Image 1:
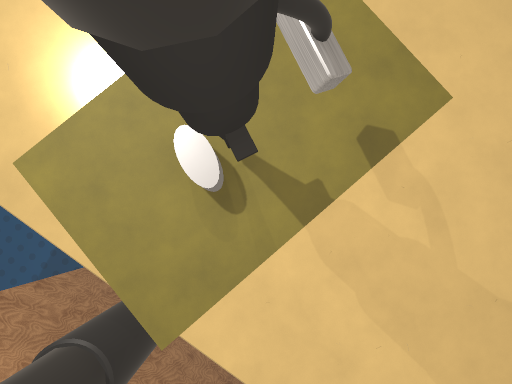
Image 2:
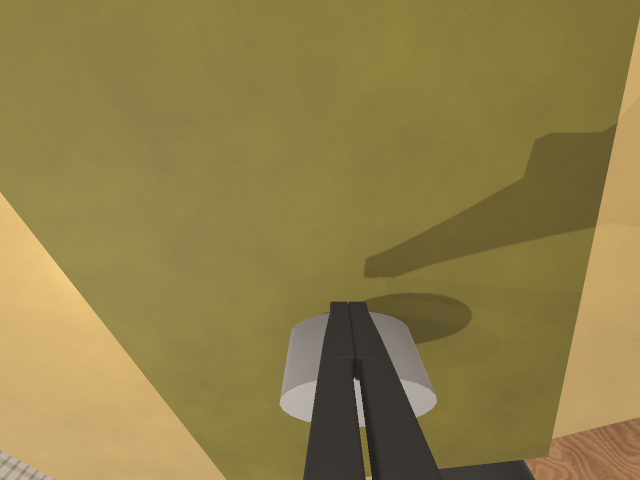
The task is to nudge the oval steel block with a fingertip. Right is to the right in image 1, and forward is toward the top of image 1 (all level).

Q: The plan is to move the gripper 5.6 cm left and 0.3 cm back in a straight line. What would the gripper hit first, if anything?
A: The oval steel block
